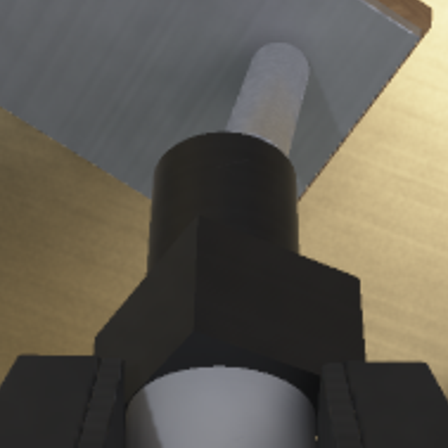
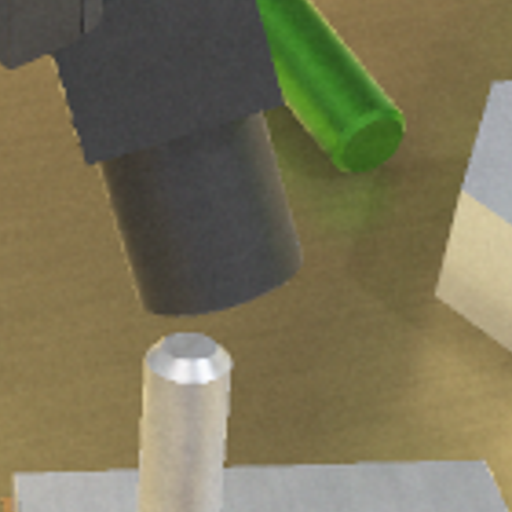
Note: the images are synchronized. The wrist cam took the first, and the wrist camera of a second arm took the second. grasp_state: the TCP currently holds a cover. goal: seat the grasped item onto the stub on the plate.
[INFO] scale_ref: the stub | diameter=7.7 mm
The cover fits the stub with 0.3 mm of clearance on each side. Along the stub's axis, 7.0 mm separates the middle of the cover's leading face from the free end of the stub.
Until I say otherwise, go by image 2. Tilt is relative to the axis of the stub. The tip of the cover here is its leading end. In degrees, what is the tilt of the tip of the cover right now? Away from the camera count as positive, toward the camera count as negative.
-10°

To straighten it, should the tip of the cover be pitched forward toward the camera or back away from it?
The tip should be pitched back away from the camera.
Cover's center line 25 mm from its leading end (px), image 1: (221, 385)
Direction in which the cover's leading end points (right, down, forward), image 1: [0.03, -0.74, 0.67]
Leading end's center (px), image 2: (221, 282)
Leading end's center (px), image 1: (224, 181)
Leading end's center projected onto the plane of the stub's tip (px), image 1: (234, 152)
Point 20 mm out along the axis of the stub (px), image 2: (203, 143)
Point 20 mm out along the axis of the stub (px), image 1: (218, 263)
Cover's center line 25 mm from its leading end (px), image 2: (142, 11)
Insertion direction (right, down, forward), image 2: [-0.01, 0.86, 0.51]
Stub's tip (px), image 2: (189, 346)
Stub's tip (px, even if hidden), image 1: (247, 171)
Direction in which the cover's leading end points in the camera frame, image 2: [0.30, 0.91, 0.30]
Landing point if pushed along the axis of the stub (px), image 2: (216, 351)
